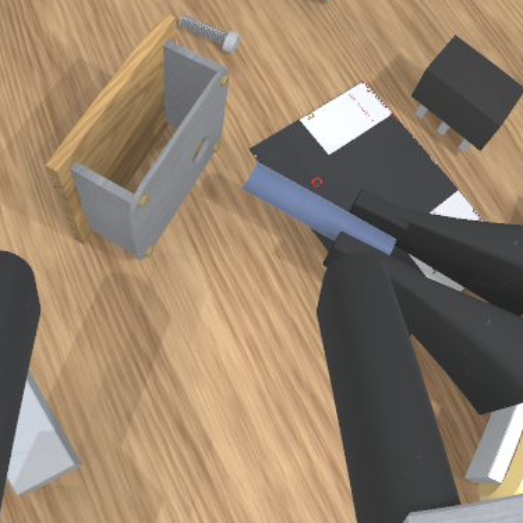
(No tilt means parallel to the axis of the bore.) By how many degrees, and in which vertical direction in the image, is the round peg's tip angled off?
2° up
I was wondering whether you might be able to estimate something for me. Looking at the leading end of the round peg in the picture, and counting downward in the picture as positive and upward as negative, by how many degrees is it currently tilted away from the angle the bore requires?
-2°
